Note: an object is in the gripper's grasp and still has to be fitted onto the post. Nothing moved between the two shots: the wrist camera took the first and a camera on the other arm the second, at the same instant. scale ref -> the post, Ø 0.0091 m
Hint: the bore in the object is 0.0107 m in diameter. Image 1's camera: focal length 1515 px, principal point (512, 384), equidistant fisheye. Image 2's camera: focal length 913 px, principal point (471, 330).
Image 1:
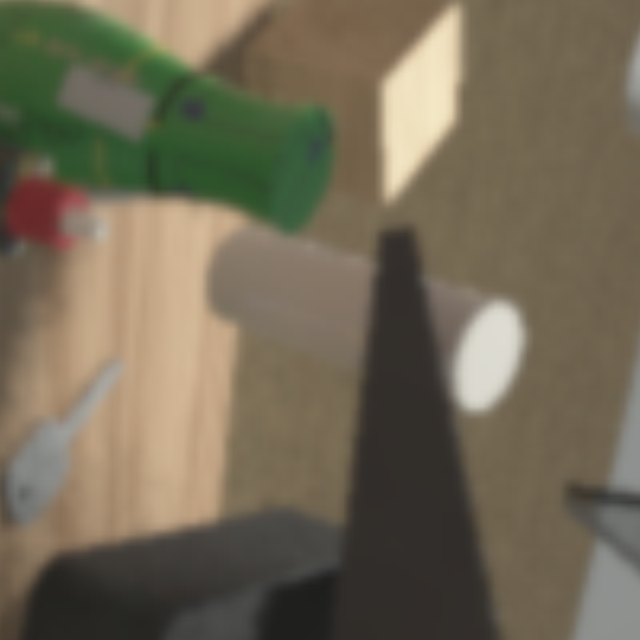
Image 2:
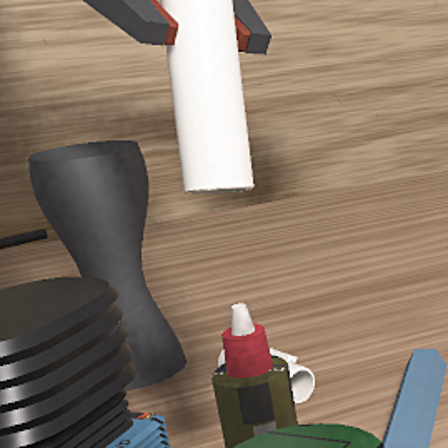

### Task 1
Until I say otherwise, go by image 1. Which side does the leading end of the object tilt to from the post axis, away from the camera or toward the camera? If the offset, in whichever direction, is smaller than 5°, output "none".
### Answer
away

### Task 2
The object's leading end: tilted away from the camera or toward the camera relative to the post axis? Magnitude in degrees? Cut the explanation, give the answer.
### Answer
away, 15.4°

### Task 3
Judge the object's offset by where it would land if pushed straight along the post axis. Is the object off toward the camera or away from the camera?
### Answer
toward the camera
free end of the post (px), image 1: (103, 230)
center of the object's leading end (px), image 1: (237, 273)
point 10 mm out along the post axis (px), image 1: (164, 249)
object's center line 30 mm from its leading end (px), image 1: (424, 335)
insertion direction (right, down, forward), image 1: [-0.92, -0.30, 0.25]
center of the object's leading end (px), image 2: (219, 191)
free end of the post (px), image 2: (238, 306)
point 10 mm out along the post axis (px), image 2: (229, 256)
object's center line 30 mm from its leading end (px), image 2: (199, 24)
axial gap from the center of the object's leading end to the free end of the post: 22 mm
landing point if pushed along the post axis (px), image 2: (239, 303)
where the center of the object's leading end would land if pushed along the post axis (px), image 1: (96, 229)

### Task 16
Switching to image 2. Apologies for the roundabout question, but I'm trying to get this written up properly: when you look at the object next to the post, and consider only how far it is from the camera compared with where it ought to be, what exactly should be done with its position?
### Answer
Move it closer to the camera

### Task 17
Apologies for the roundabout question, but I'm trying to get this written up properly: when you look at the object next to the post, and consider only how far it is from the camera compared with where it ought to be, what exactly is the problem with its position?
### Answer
It's too far from the camera
